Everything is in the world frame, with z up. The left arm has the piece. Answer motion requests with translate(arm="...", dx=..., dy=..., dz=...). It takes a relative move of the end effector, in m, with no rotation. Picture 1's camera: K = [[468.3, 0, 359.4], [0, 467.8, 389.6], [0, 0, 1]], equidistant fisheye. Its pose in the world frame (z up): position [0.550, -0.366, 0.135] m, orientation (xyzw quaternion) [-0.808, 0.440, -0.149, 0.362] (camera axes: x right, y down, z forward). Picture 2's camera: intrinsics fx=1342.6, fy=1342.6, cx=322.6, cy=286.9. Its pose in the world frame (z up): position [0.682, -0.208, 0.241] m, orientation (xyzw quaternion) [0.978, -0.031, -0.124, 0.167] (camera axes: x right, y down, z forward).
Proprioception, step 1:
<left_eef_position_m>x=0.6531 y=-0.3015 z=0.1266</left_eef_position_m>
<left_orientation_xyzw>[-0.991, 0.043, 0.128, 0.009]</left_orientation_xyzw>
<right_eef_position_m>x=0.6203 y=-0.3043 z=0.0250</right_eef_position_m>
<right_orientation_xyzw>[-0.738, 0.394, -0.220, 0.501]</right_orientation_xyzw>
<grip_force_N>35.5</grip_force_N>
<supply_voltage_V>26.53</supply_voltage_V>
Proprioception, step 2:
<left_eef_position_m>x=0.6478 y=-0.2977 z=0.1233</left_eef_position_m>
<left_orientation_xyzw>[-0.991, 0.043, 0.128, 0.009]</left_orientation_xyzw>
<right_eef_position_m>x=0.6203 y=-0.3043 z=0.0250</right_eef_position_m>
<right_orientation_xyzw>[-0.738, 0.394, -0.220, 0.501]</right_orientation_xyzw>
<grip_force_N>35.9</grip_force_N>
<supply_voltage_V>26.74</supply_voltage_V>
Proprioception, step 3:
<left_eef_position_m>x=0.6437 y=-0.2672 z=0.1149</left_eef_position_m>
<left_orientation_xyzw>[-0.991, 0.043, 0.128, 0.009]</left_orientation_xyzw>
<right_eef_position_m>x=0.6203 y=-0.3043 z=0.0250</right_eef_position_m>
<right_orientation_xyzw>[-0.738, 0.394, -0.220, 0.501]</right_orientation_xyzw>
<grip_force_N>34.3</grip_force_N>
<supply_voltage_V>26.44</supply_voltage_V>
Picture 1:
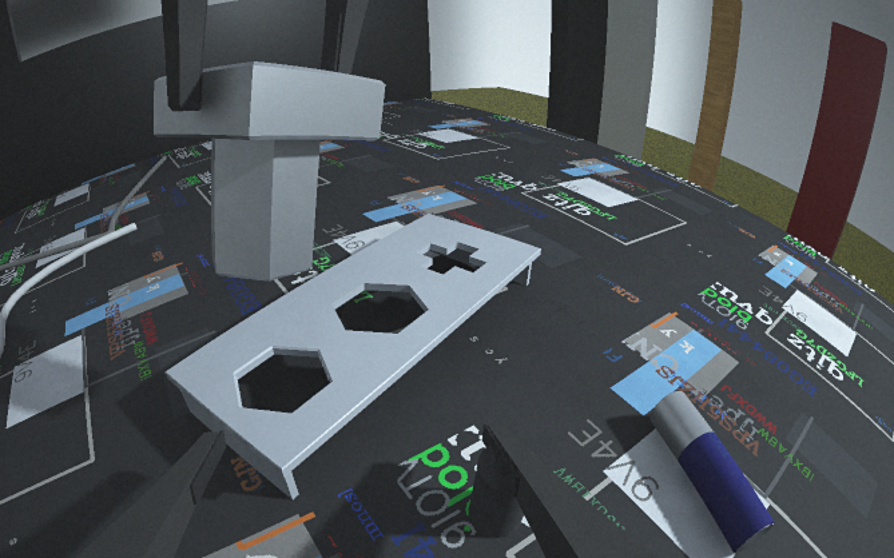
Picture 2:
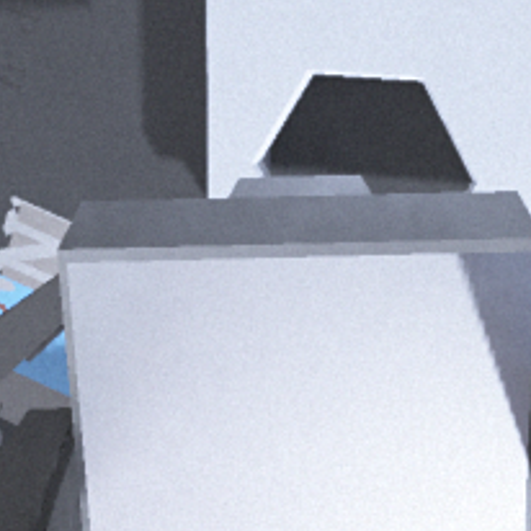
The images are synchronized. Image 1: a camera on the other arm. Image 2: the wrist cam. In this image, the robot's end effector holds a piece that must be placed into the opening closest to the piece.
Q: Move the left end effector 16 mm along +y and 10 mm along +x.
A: translate(arm="left", dx=0.0100, dy=0.0160, dz=0.0000)

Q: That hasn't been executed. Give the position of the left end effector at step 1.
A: x=0.6531 y=-0.3015 z=0.1266
